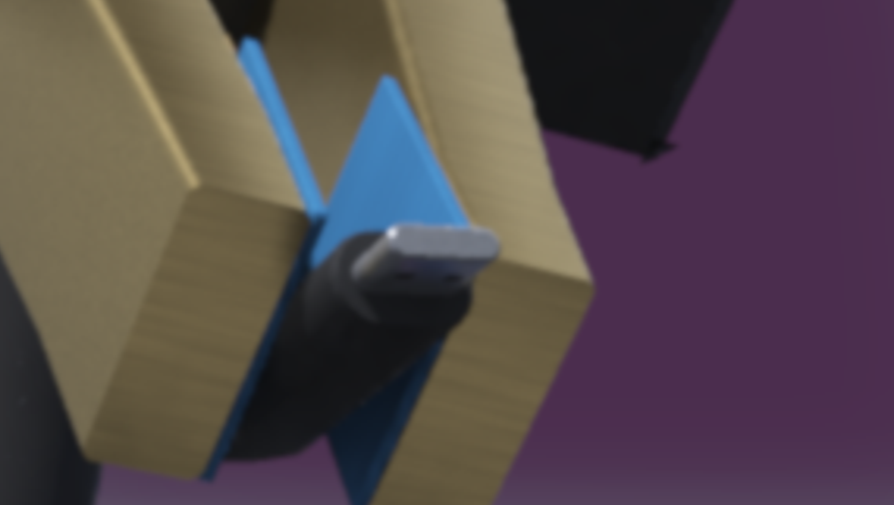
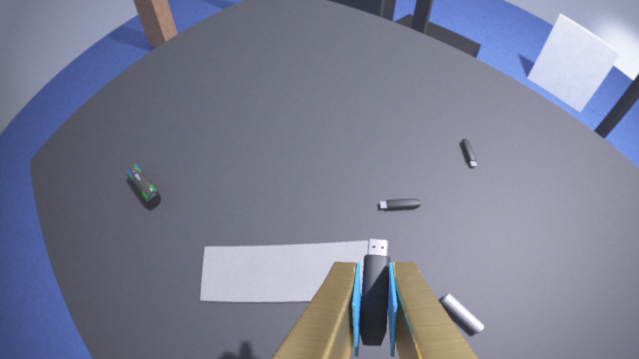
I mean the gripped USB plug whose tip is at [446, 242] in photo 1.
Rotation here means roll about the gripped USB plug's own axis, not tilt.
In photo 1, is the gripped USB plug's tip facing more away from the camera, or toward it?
toward
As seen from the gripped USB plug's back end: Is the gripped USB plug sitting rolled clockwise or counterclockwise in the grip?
clockwise
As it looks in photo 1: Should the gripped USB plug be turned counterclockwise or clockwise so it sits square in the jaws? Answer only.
clockwise
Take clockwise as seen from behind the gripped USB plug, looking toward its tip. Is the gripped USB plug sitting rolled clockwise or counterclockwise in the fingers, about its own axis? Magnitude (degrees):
9.5 degrees clockwise
